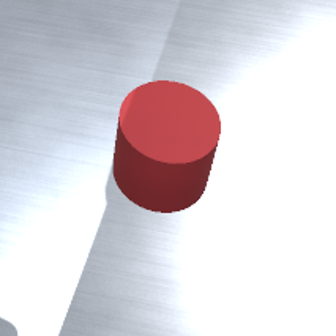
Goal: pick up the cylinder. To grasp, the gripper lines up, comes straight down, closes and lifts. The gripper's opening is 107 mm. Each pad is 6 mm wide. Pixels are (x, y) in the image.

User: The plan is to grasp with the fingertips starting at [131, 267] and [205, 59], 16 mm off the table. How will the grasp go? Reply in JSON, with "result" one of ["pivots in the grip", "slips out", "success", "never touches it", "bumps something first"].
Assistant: {"result": "success"}
